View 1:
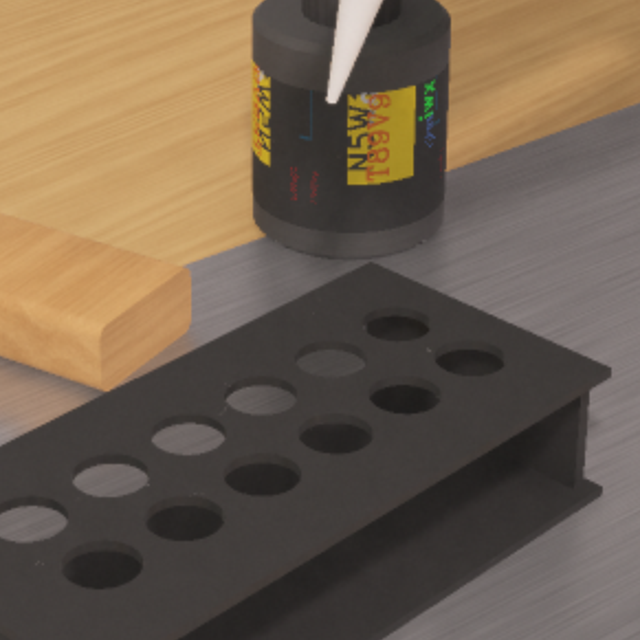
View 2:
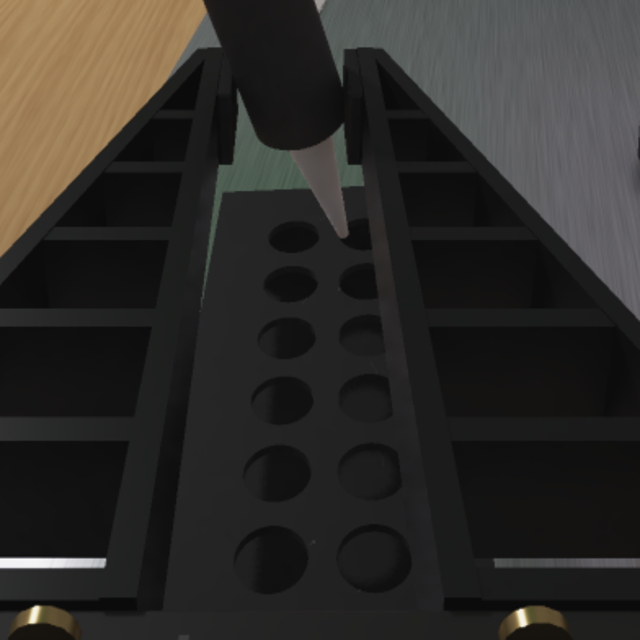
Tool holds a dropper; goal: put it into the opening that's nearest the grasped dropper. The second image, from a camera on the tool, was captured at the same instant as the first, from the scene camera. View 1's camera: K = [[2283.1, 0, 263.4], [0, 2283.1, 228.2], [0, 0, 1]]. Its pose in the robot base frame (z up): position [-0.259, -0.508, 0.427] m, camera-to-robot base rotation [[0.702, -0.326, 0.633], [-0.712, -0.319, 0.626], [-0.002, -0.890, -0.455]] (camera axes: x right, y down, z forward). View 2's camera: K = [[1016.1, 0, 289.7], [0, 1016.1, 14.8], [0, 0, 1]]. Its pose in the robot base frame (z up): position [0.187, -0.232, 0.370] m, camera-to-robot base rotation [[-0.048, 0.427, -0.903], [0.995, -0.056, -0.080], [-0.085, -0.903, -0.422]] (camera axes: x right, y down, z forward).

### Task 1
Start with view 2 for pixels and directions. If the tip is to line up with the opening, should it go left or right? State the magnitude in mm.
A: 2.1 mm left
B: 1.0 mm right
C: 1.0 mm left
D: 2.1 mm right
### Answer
D
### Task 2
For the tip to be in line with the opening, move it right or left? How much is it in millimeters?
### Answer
2.1 mm right
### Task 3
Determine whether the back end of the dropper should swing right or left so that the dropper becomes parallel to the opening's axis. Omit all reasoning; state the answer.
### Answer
Right
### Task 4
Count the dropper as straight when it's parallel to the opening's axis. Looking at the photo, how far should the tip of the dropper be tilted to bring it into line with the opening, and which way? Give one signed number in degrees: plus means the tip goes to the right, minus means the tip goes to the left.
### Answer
-11°
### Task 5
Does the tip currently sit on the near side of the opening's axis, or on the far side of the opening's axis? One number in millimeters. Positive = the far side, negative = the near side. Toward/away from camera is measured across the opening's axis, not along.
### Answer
+3.3
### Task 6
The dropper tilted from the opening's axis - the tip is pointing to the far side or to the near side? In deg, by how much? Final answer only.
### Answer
8 degrees to the far side
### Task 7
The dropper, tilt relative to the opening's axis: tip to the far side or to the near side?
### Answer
Far side
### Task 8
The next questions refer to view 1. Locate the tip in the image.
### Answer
[331, 101]
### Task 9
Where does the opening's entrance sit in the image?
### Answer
[330, 358]
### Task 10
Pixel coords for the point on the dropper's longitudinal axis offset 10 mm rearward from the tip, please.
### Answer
[344, 54]
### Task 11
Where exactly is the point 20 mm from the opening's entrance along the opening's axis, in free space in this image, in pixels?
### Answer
[332, 271]
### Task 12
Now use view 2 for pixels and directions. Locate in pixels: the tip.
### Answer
[343, 234]
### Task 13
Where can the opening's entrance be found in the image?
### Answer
[371, 470]
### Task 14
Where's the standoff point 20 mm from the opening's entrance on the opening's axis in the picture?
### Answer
[366, 399]
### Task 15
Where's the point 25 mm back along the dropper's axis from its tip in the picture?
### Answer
[308, 135]
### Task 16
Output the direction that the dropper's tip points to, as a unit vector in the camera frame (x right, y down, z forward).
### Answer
[0.28, 0.80, 0.53]
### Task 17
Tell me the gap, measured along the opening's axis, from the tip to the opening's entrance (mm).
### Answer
58.7
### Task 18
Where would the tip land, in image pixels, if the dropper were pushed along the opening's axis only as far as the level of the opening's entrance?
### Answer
[360, 458]
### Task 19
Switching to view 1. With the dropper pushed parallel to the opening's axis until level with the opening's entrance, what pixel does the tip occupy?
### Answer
[328, 368]
